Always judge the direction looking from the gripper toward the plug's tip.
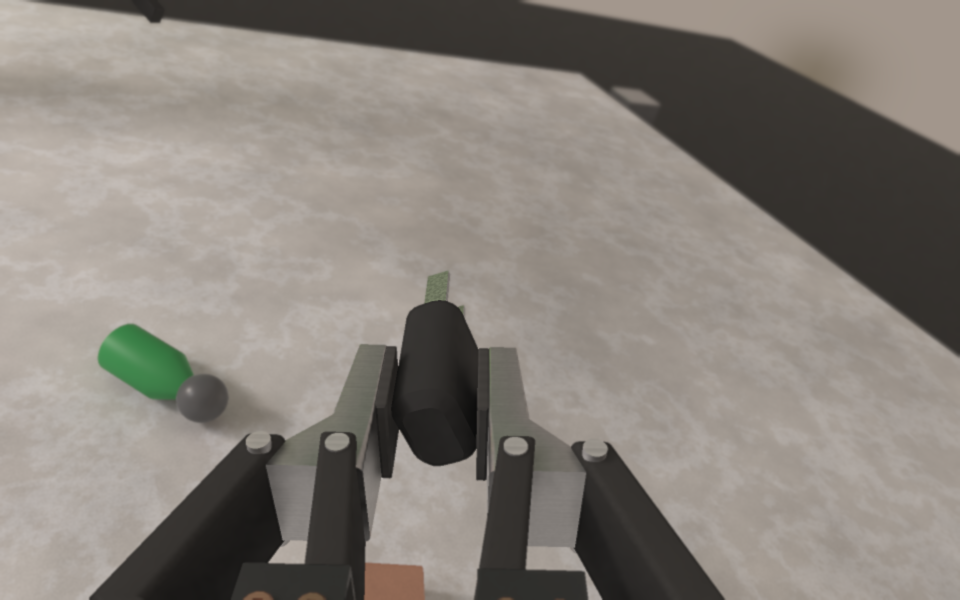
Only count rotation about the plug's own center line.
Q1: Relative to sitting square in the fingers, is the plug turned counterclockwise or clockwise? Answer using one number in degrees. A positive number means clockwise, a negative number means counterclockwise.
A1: -20
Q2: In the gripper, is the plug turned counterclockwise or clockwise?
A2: counterclockwise
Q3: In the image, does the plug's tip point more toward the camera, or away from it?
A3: away
